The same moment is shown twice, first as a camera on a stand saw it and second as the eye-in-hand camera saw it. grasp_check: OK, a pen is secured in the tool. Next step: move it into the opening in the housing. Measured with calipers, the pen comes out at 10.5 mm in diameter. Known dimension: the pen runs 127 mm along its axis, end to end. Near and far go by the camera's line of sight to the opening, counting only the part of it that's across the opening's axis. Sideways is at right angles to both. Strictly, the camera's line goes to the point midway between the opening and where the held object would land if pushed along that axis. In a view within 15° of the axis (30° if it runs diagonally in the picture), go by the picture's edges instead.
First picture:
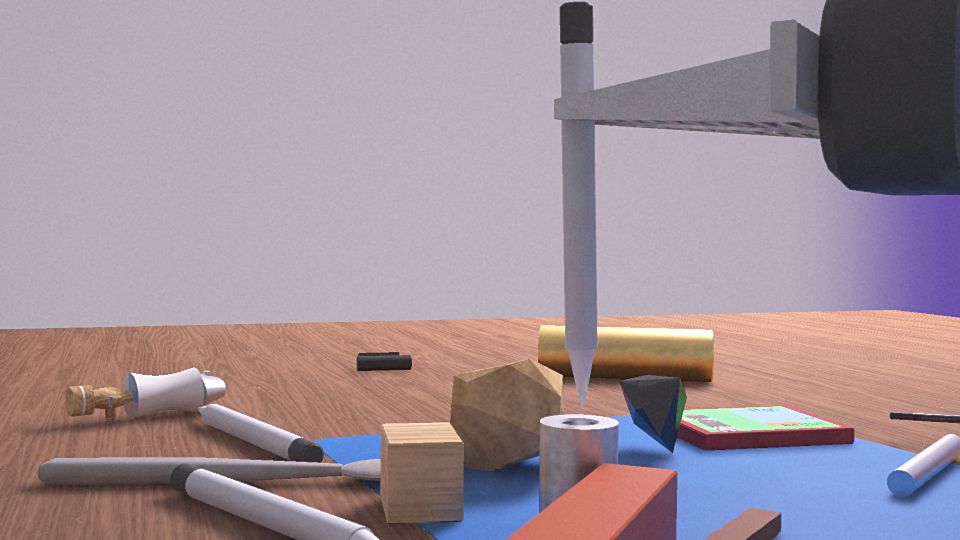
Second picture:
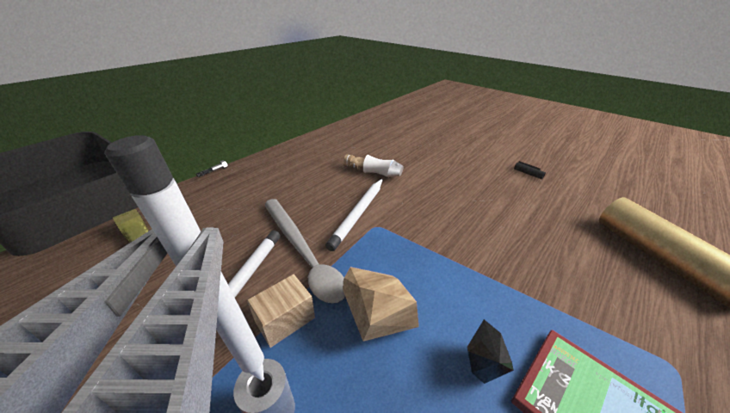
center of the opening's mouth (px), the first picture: [579, 421]
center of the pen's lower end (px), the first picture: [582, 405]
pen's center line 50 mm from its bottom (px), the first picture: [579, 250]
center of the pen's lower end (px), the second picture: [262, 379]
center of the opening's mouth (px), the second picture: [260, 384]
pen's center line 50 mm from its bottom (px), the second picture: [230, 322]
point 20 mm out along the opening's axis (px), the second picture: [251, 365]
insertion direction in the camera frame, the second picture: [-0.01, 0.80, 0.60]
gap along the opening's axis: 5.0 mm
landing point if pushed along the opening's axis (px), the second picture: [264, 384]
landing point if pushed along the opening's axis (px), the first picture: [582, 420]

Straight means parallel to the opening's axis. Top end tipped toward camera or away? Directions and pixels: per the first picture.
toward

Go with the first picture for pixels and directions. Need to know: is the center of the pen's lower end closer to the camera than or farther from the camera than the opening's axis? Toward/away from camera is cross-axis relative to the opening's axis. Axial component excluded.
farther

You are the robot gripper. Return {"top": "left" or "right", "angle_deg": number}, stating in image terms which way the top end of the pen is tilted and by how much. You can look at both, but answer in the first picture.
{"top": "left", "angle_deg": 2}

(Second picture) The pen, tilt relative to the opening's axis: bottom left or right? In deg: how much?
right, 3 deg

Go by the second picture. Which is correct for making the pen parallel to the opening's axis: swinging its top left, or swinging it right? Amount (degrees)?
right, 3 deg
